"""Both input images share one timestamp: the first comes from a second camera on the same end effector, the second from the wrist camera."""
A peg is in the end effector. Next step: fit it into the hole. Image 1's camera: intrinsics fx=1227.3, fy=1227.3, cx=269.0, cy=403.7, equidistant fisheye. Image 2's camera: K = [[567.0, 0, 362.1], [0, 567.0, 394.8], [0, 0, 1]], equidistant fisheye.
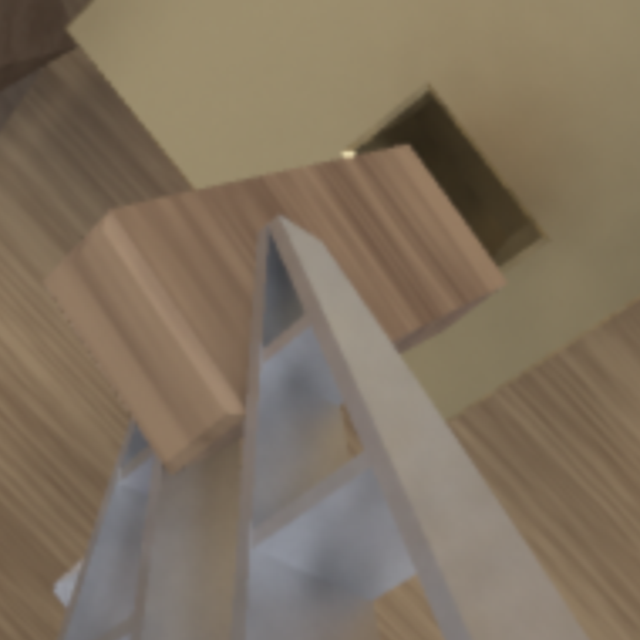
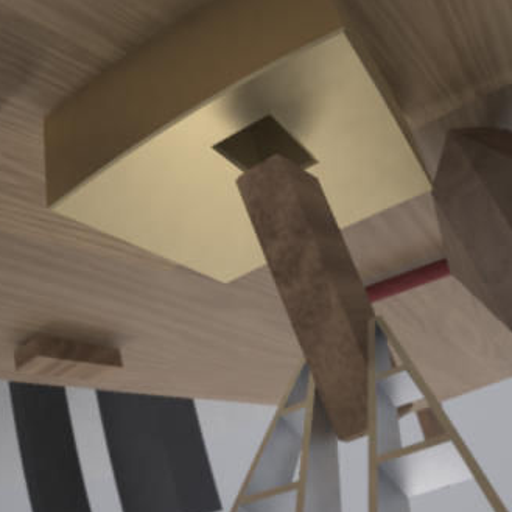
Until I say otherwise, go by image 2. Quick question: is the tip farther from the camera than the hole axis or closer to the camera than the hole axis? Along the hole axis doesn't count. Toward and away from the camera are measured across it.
closer
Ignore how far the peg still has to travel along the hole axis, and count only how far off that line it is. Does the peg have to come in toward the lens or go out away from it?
out
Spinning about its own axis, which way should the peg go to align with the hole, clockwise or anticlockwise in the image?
It should go clockwise.
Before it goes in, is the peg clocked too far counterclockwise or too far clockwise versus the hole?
counterclockwise
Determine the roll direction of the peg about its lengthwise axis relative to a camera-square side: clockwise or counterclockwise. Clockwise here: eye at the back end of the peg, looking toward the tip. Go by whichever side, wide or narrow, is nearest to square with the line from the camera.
counterclockwise
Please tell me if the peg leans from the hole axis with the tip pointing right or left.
left
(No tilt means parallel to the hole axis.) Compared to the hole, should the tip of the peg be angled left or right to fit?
Right.
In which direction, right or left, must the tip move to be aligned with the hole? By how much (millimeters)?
left, 0.6 mm
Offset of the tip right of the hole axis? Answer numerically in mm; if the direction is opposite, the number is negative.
0.6
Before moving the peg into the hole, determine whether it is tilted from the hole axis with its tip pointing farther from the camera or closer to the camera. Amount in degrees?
closer, 9.1°
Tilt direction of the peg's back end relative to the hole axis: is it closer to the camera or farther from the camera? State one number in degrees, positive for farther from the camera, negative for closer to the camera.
9.1
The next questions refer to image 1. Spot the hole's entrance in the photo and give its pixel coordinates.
[444, 195]
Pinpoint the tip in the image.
[430, 236]
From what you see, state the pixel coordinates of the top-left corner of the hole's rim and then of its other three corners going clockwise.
[350, 153], [426, 91], [541, 239], [461, 295]
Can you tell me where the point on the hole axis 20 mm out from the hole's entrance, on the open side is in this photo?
[395, 239]
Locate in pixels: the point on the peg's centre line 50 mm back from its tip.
[189, 326]
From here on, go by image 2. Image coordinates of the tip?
[277, 175]
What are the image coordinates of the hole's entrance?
[268, 154]
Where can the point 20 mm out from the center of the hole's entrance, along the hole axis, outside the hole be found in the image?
[290, 227]
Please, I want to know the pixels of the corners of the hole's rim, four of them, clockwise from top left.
[216, 146], [270, 116], [315, 162], [266, 186]
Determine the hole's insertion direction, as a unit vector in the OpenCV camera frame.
[-0.30, -0.94, 0.16]
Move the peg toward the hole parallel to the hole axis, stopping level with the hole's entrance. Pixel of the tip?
[268, 146]
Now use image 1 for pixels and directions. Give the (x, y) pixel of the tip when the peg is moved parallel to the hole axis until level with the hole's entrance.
[449, 218]
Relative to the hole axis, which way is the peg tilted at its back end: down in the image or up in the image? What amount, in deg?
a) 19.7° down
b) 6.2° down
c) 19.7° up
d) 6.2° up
d
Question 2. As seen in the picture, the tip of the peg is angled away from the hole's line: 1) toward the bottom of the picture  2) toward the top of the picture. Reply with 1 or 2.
1
